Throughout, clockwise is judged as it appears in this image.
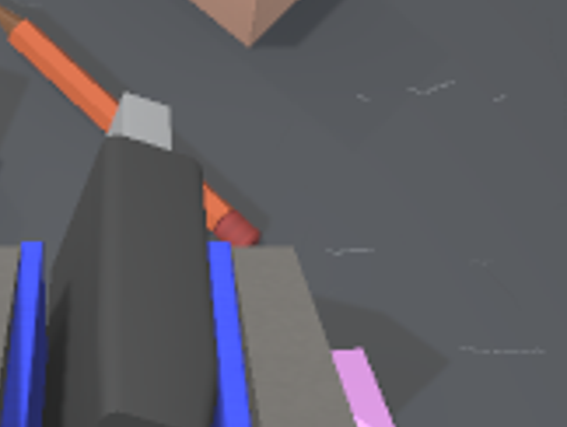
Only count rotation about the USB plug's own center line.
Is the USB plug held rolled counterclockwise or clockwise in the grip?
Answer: Clockwise
